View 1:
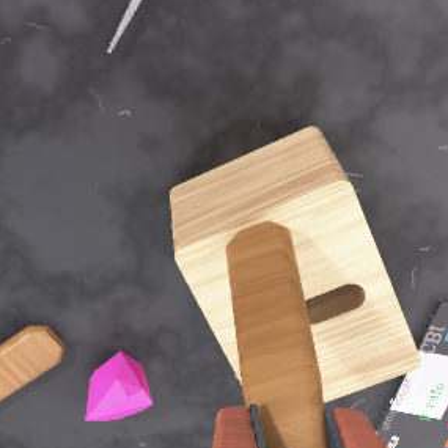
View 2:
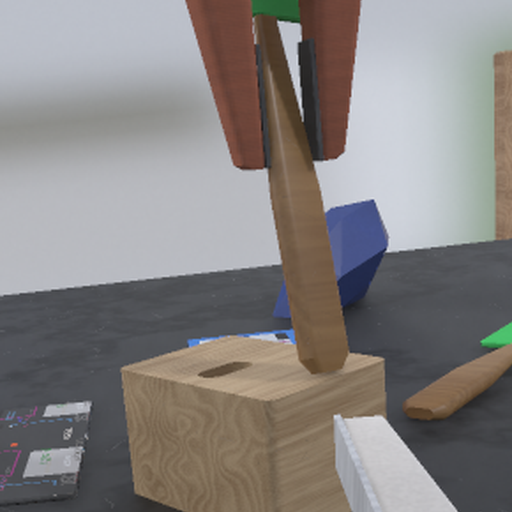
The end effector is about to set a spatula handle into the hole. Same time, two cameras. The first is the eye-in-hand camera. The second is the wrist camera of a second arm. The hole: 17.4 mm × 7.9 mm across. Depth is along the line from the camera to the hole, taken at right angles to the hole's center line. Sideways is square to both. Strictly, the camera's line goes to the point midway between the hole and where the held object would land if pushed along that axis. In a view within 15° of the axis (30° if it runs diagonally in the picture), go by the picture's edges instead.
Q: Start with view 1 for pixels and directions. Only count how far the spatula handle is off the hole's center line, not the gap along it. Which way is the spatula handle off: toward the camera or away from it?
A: Toward the camera, 26.9 mm.
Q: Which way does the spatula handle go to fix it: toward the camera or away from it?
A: Away from the camera, 26.9 mm.
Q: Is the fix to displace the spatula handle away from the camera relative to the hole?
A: Yes
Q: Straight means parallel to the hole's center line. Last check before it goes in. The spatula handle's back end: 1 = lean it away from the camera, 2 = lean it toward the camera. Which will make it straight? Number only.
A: 2
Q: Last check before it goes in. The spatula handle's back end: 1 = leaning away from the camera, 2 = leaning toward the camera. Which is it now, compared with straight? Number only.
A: 1
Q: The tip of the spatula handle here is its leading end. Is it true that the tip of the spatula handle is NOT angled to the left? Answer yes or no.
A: yes
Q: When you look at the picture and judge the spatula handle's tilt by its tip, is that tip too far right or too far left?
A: The tip is too far right.
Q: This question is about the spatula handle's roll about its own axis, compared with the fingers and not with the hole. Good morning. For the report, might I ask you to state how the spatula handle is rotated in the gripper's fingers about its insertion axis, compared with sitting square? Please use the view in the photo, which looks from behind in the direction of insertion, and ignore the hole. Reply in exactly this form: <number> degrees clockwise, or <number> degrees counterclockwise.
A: 27 degrees counterclockwise
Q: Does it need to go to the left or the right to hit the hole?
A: right
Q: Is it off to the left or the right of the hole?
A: left
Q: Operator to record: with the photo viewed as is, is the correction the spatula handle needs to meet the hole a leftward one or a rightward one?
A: Rightward
